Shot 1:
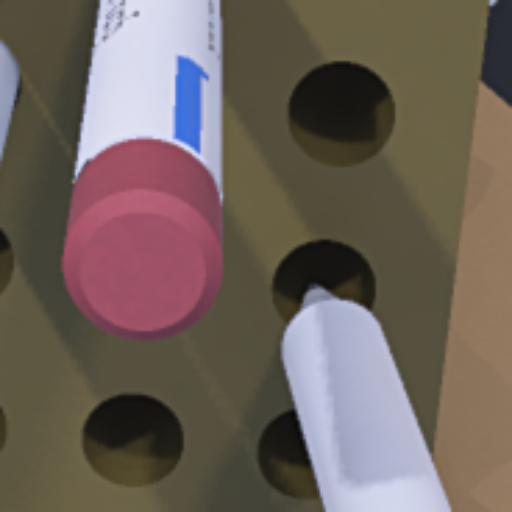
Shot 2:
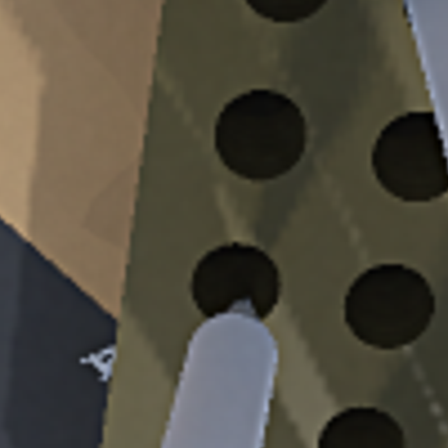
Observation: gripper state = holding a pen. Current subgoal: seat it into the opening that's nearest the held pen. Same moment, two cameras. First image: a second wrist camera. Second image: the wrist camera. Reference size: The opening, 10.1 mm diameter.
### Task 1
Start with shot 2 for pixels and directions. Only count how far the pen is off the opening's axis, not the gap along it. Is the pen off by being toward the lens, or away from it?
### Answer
Away from the lens, 1.0 mm.
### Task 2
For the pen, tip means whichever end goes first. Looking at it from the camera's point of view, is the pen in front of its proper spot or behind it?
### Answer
behind
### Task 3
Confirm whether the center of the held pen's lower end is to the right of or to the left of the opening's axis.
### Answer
Right
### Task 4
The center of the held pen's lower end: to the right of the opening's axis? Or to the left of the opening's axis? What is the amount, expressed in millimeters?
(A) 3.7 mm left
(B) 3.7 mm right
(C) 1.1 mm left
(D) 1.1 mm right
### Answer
D
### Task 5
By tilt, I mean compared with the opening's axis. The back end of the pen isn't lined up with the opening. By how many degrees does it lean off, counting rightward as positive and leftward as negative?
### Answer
-5°
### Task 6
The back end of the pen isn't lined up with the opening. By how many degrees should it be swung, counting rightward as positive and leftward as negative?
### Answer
+5°
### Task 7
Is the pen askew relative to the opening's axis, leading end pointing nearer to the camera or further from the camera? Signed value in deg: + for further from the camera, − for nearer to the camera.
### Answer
-1
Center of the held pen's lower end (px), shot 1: x=313, y=288
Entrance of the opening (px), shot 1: x=324, y=289
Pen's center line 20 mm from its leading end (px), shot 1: x=338, y=364
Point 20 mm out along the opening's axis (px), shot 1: x=332, y=368
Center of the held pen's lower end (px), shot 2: x=245, y=300
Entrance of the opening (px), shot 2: x=235, y=286
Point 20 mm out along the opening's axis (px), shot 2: x=235, y=352
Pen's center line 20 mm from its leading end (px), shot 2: x=229, y=369
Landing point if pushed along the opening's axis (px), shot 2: x=245, y=294
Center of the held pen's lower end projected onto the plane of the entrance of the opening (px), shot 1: x=312, y=280
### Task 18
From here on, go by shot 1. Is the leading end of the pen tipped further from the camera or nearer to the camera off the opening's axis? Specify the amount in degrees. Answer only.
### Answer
0°
